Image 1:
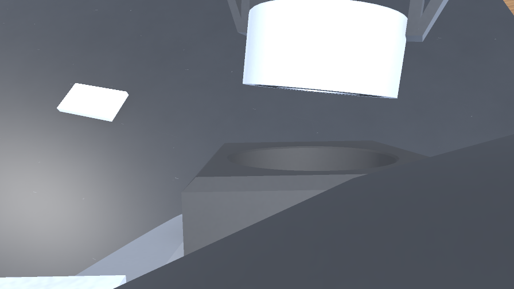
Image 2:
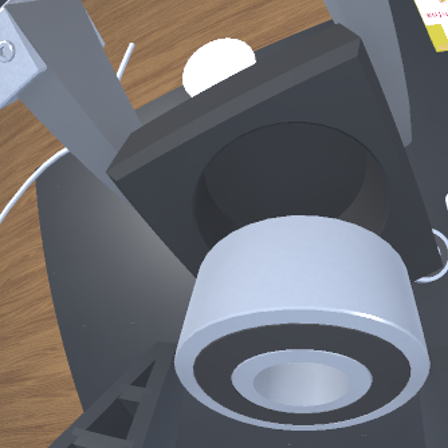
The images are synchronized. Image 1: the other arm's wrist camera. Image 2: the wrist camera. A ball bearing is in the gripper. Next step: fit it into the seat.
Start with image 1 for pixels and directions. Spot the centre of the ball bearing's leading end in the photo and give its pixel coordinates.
(317, 91)
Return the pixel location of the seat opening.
(309, 155)
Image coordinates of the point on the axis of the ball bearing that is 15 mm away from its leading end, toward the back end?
(324, 35)
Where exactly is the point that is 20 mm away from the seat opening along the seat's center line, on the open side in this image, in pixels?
(309, 77)
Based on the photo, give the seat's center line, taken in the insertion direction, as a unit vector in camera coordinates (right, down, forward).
[0.02, 0.99, 0.11]
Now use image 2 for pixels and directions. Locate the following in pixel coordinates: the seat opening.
(293, 215)
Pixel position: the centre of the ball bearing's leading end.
(303, 300)
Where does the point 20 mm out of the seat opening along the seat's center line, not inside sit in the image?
(303, 282)
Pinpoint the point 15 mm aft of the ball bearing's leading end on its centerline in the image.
(302, 366)
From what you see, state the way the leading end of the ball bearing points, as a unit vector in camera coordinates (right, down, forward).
[0.02, -0.53, 0.85]
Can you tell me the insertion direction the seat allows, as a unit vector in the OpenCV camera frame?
[-0.10, -0.51, 0.85]
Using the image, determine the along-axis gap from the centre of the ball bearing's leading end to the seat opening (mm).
16.9 mm
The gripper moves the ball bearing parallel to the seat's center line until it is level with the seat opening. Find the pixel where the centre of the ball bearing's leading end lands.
(294, 244)
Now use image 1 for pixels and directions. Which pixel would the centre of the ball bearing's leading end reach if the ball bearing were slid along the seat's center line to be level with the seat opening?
(317, 151)
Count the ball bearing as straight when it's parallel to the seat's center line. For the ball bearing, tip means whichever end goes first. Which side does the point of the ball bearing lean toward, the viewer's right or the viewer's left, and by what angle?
The viewer's left, 7°
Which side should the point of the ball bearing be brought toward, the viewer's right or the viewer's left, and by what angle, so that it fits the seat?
The viewer's right, 7°
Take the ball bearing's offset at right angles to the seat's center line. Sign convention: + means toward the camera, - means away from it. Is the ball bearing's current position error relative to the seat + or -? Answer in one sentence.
The error is -.
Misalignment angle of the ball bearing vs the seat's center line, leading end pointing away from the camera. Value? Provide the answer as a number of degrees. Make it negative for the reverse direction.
1
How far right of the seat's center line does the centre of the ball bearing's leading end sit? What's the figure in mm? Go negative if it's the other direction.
1.9
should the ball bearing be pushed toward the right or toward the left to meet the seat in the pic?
toward the left
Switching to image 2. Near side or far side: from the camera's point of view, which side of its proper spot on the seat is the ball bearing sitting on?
Far side
